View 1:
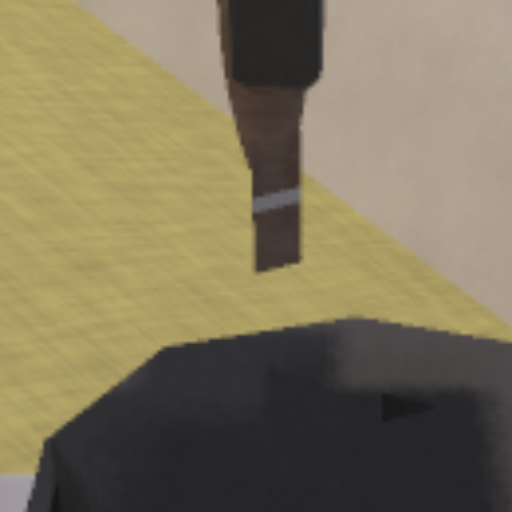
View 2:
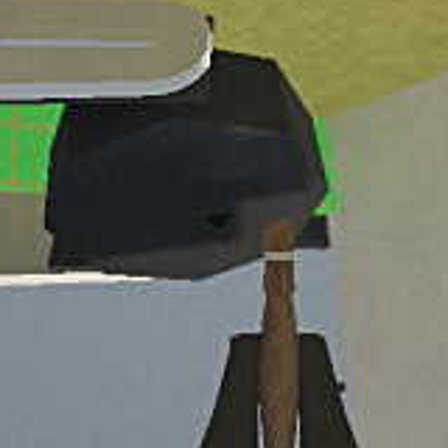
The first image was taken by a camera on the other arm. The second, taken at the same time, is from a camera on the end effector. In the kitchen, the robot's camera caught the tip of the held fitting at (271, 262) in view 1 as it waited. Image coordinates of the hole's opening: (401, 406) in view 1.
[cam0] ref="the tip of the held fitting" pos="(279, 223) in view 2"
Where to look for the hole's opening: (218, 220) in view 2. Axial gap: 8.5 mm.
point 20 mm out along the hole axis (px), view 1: (405, 156)
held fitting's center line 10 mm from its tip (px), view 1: (268, 147)
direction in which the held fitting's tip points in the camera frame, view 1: [-0.01, 0.79, 0.61]
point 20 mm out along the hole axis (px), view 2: (231, 338)
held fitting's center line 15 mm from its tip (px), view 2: (279, 321)
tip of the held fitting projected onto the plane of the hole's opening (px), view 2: (271, 176)
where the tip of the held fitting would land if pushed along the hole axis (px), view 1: (273, 359)
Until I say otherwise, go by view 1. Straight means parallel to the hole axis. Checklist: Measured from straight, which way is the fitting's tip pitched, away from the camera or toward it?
The tip is pitched 8.6° away from the camera.
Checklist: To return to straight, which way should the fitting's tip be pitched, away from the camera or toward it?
The tip should be pitched 8.6° toward the camera.
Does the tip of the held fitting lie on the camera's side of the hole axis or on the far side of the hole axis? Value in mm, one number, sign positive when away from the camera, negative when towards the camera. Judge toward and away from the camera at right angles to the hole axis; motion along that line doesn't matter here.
9
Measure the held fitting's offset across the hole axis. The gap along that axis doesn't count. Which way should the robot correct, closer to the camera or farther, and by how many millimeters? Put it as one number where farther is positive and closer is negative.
-9 mm
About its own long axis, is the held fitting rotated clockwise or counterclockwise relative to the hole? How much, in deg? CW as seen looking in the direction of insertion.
0.0 degrees
